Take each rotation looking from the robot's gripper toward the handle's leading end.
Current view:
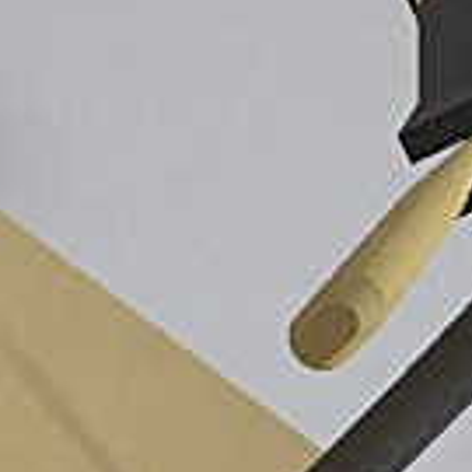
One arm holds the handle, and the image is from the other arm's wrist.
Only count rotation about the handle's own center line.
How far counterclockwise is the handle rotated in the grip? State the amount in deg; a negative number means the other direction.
-19
